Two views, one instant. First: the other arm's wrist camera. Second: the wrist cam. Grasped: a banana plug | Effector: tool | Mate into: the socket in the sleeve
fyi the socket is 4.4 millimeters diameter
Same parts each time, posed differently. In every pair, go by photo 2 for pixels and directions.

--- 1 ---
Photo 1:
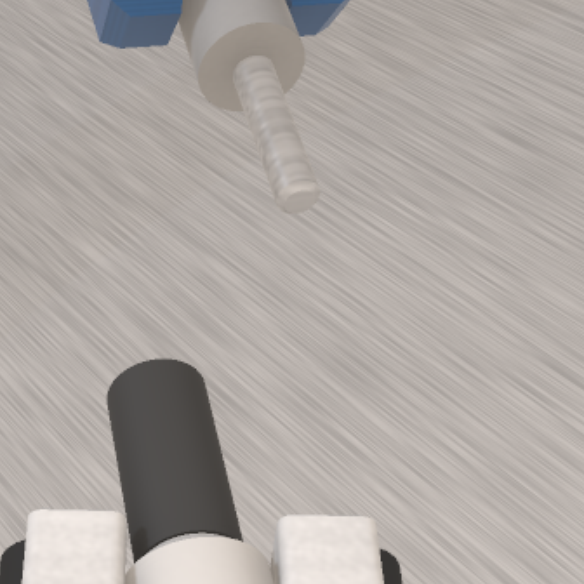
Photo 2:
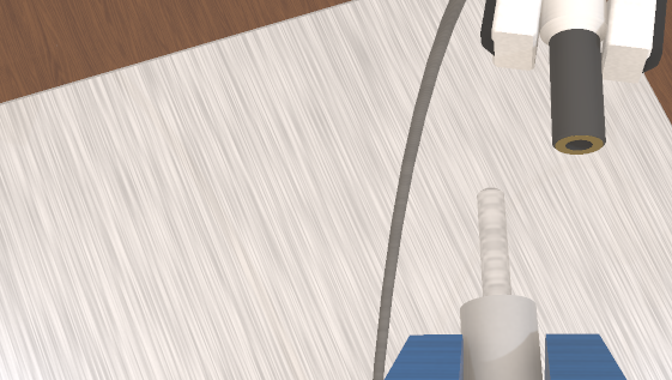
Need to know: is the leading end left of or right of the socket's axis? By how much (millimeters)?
13.8 mm left
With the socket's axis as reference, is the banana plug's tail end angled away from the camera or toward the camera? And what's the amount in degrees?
7° toward
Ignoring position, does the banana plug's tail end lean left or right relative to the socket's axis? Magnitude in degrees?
4° right
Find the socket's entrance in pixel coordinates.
(579,145)

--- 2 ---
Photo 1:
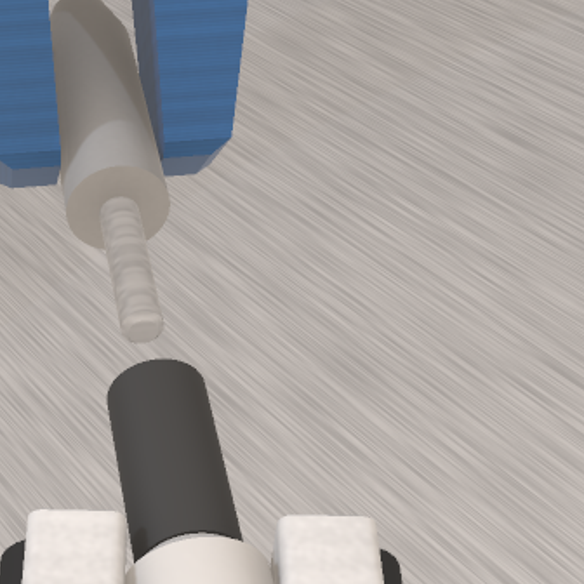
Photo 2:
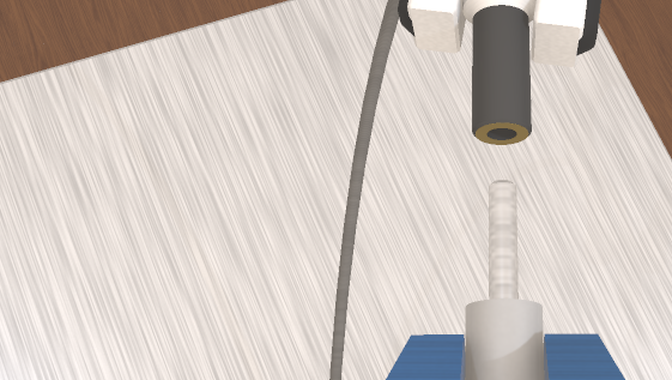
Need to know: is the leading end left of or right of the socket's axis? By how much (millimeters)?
0.0 mm
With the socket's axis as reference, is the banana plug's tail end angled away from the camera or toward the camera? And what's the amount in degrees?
0°
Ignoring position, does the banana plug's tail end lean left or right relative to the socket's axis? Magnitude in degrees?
0°
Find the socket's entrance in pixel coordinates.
(501,134)

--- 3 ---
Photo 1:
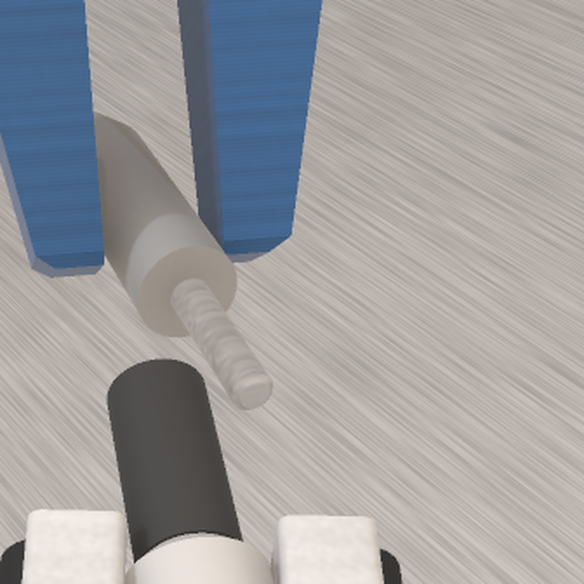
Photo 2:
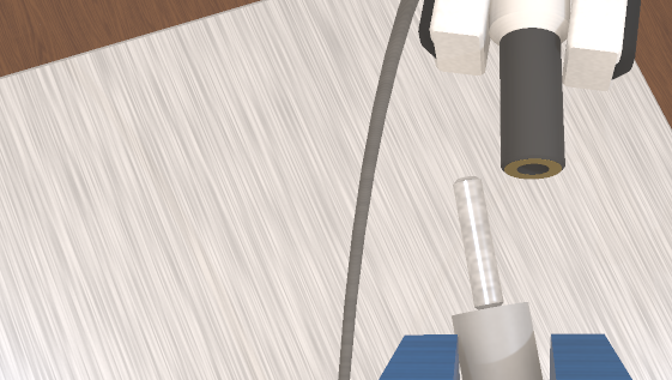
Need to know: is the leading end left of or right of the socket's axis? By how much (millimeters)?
9.0 mm left
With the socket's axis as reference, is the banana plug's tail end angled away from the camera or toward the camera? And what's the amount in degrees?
9° away
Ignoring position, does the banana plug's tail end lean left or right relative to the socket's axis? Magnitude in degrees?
10° right
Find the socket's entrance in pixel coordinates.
(533,169)

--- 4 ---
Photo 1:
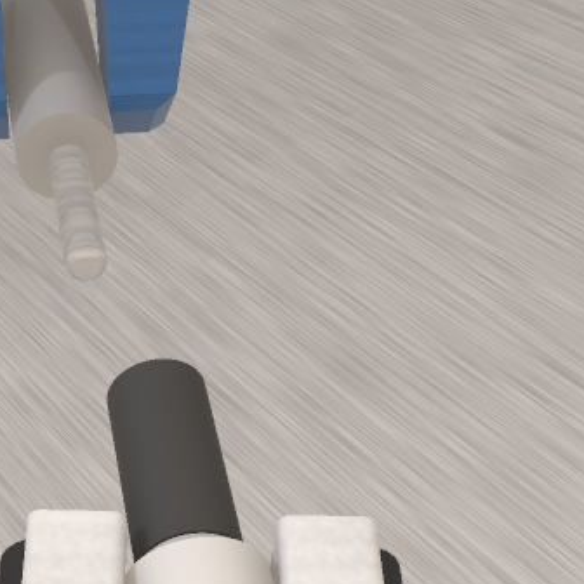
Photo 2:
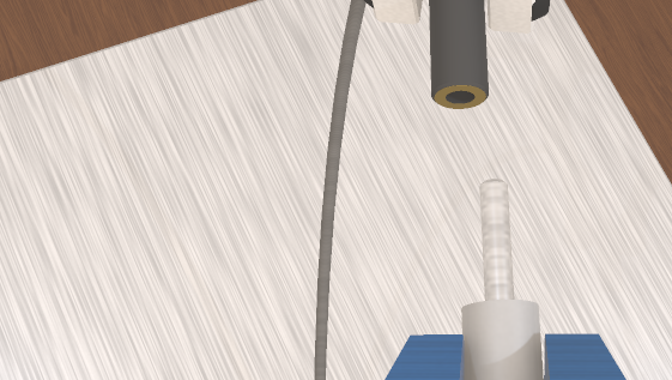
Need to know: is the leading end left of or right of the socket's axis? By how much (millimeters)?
4.3 mm right
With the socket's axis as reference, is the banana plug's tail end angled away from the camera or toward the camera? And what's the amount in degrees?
2° away
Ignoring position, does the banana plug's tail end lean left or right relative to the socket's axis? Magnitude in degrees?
0°
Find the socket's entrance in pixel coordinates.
(460,97)

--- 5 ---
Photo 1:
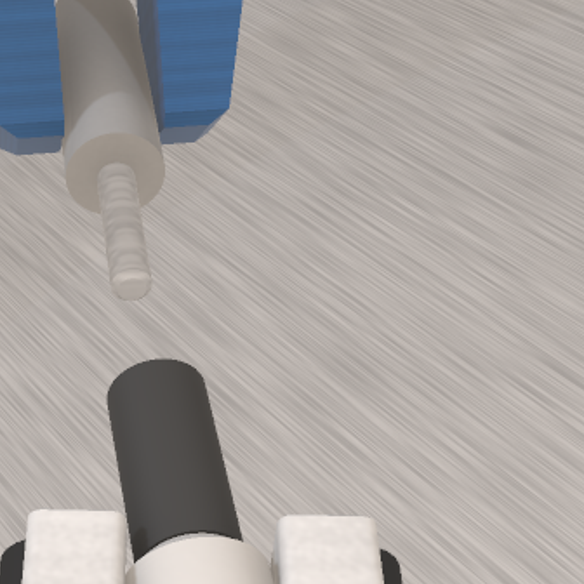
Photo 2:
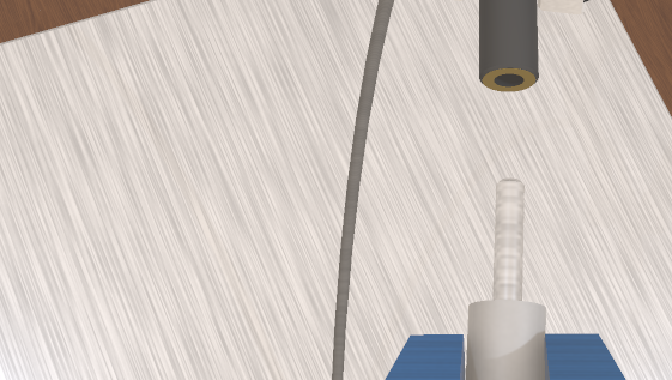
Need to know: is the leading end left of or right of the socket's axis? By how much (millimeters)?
0.0 mm
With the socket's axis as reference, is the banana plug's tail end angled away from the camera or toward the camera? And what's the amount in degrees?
0°
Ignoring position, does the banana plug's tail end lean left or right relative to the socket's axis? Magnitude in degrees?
2° left
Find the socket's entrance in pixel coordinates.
(509,80)
